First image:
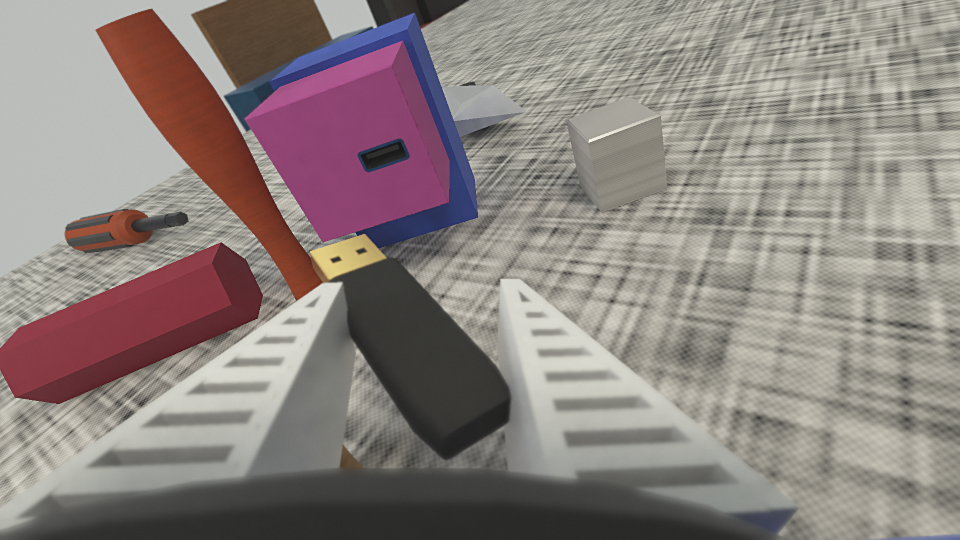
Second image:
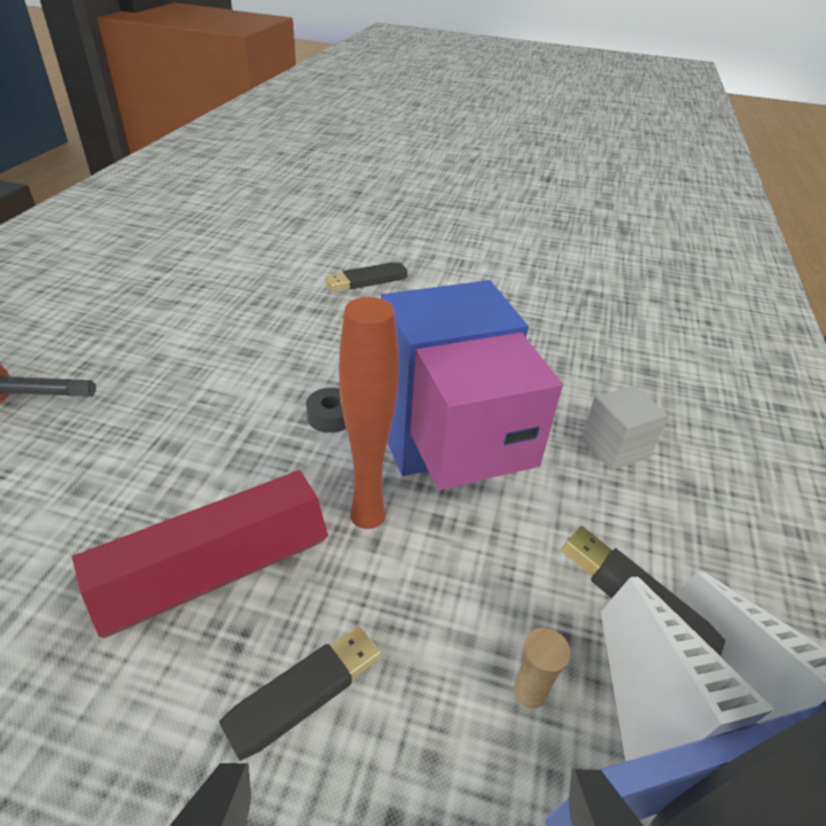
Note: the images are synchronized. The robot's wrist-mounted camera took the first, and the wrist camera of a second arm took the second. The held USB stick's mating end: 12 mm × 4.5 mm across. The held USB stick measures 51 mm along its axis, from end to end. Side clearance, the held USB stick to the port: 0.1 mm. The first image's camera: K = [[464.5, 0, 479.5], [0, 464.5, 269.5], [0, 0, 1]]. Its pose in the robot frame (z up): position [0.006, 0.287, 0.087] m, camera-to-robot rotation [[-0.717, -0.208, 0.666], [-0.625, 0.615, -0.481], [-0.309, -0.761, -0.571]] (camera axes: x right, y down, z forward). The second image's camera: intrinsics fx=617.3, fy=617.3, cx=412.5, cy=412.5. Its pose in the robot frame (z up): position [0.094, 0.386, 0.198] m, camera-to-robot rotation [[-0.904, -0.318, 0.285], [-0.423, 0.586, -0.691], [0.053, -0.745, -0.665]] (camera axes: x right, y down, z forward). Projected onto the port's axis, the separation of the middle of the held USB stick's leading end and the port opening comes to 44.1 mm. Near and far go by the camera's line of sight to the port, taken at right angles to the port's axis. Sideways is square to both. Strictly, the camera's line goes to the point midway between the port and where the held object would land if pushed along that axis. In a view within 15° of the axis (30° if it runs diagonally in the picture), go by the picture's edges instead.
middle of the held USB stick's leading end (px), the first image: (339, 250)
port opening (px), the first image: (383, 155)
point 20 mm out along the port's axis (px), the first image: (374, 187)
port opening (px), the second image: (521, 435)
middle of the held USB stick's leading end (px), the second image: (570, 536)
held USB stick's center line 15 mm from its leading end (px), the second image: (610, 569)
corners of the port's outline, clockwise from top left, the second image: (507, 434), (538, 427), (535, 437), (505, 443)
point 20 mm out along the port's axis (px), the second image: (548, 475)
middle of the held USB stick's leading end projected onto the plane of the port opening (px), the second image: (508, 440)
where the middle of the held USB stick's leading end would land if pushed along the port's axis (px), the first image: (369, 165)
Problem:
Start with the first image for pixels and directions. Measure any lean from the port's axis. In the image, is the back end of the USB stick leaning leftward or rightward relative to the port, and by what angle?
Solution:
Rightward, 30°
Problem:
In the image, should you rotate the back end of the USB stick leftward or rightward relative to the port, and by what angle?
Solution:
Leftward, 30°
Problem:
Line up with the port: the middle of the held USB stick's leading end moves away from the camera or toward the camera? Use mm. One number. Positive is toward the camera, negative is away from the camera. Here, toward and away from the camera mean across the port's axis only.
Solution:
4.2
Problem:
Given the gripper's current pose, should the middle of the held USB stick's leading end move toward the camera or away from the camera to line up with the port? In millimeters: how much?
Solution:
toward, 4.2 mm
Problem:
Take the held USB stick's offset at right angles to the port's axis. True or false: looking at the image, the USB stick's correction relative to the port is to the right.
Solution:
True
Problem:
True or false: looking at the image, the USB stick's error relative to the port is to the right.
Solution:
False
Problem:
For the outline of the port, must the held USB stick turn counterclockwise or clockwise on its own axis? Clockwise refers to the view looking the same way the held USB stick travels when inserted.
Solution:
counterclockwise
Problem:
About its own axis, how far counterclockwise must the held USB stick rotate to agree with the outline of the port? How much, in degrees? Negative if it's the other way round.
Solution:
19
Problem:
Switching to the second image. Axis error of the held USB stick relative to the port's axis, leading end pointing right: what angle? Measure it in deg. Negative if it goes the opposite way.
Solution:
-18
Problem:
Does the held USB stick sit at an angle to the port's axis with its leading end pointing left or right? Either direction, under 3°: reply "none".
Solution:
left
